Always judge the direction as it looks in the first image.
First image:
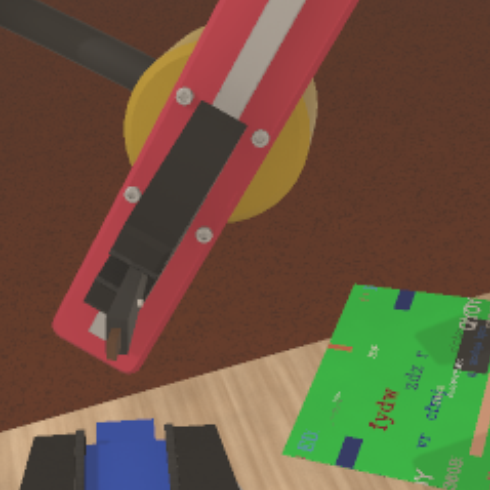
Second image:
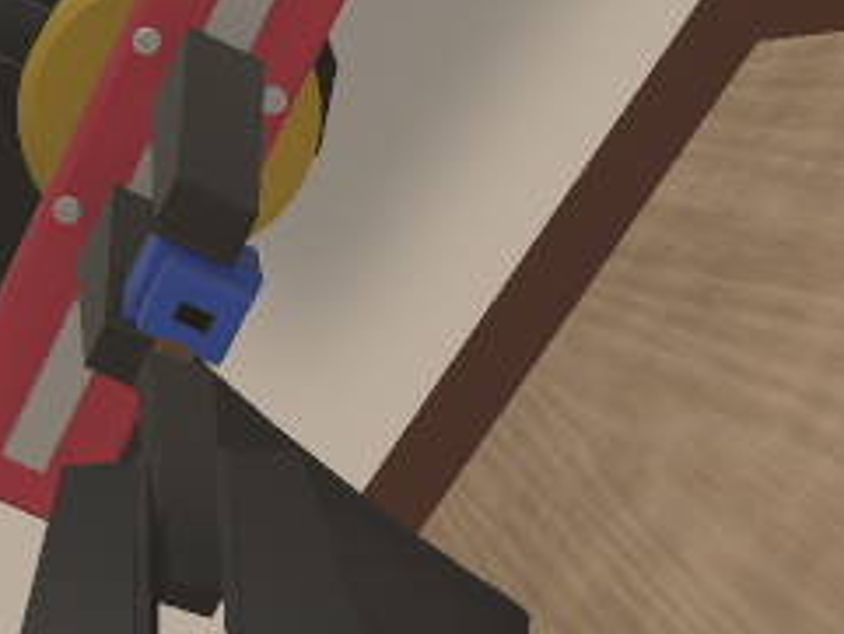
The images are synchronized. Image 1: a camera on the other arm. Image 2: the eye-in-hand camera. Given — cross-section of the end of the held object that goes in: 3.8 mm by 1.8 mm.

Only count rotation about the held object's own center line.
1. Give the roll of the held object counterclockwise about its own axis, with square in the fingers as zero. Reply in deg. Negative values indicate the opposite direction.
26
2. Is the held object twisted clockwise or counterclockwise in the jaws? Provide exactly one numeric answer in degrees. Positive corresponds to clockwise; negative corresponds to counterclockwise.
-26
